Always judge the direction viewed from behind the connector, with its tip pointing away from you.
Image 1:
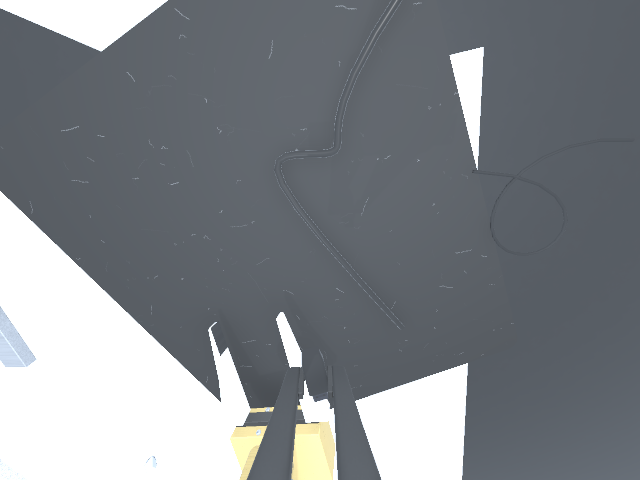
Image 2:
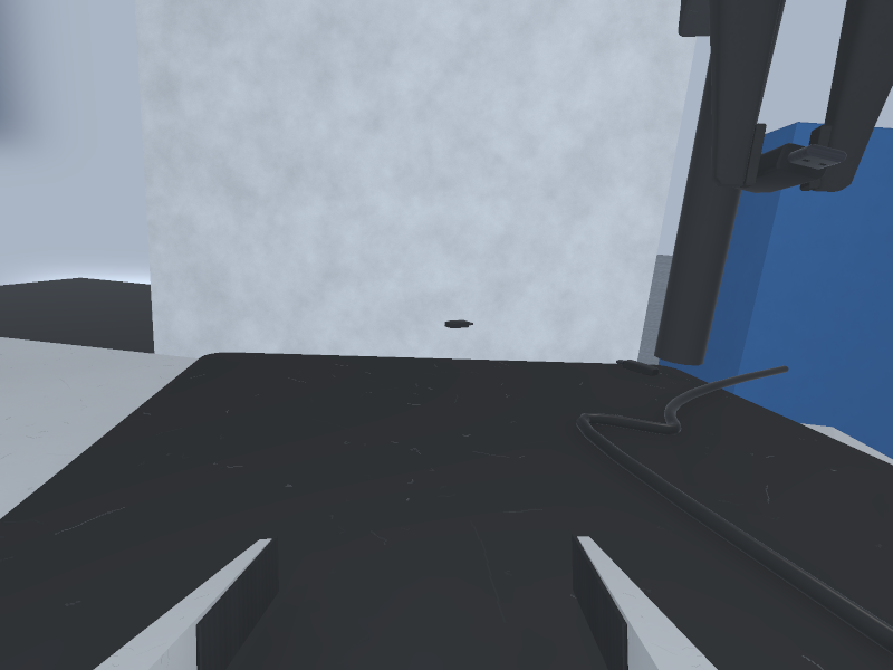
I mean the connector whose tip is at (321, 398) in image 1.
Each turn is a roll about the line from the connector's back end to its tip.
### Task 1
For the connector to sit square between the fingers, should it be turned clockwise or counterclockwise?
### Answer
clockwise

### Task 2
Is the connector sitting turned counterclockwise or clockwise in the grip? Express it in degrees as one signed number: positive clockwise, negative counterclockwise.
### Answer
-10
